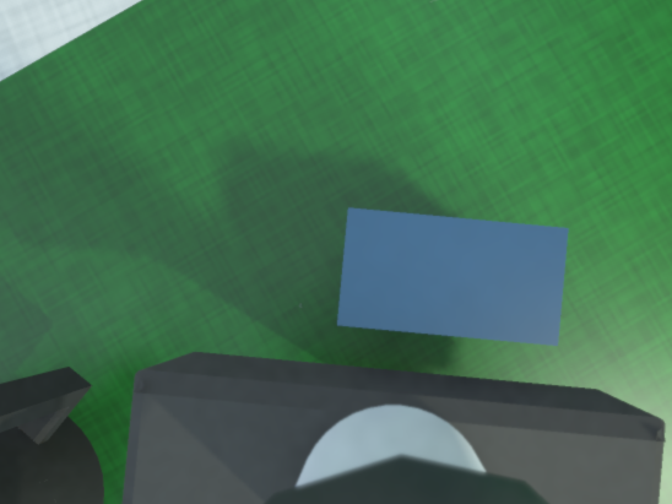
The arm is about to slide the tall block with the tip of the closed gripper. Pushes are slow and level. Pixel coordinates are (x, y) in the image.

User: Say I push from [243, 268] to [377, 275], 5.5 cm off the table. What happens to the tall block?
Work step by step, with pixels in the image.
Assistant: In the image, it goes mostly right.
The center of mass is at [436, 279]. Projected to the push's height, it's at [442, 278].
The push's line passes through the center of mass.
Pushing right, through the center of mass, slides it with almost no turn.
Answer: It slides along with almost no turn.
